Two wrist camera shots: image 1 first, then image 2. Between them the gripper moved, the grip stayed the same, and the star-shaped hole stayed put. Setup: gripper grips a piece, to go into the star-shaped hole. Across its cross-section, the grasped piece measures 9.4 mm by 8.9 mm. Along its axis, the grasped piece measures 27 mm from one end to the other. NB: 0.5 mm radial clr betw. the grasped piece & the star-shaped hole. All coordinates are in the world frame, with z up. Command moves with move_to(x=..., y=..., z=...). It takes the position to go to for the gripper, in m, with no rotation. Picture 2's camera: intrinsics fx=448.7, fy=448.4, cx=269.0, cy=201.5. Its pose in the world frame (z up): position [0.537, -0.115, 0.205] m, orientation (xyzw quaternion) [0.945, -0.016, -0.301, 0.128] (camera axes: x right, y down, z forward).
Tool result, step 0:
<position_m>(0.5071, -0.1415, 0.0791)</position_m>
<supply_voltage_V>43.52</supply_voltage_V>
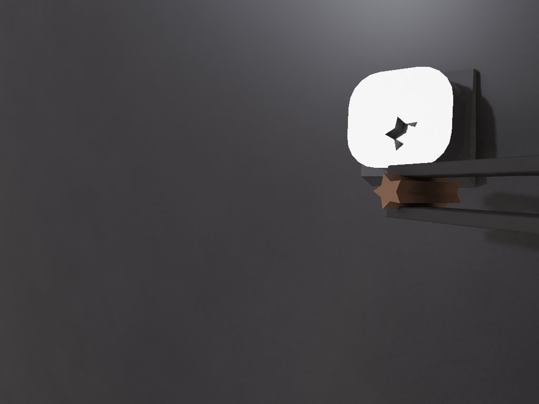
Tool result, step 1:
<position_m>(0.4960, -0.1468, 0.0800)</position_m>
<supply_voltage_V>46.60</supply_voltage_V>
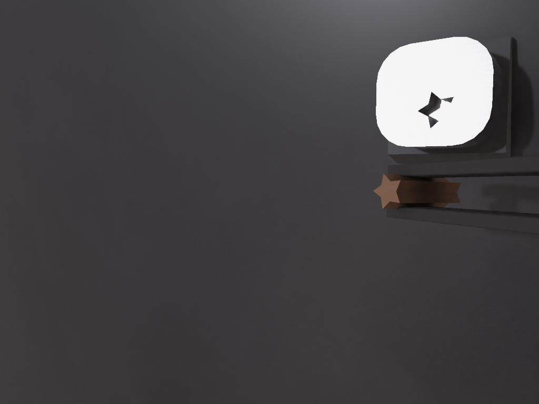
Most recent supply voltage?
46.60 V
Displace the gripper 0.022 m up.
move_to(x=0.4960, y=-0.1468, z=0.1020)
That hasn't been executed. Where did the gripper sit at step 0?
(0.5071, -0.1415, 0.0791)
